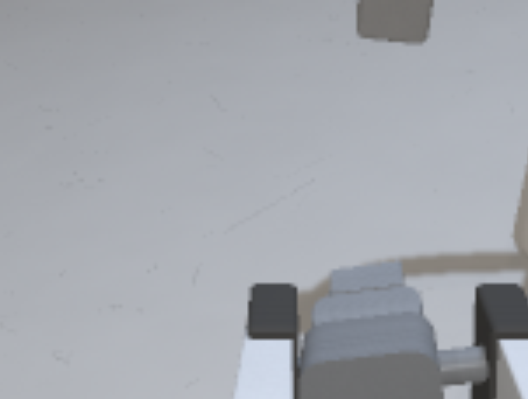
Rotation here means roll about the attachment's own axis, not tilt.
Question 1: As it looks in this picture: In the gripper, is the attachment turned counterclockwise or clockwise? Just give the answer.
counterclockwise
